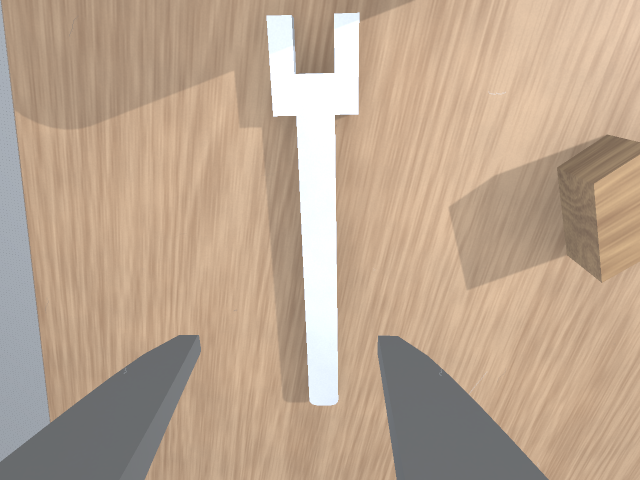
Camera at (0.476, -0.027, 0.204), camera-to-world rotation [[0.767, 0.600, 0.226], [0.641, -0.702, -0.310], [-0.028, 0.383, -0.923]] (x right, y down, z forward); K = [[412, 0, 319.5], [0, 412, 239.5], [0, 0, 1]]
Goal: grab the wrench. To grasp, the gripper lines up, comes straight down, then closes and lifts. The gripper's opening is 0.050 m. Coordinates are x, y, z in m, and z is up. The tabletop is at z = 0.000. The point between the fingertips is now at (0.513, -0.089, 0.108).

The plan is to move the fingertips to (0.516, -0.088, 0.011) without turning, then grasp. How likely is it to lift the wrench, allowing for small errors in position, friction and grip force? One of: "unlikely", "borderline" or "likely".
borderline
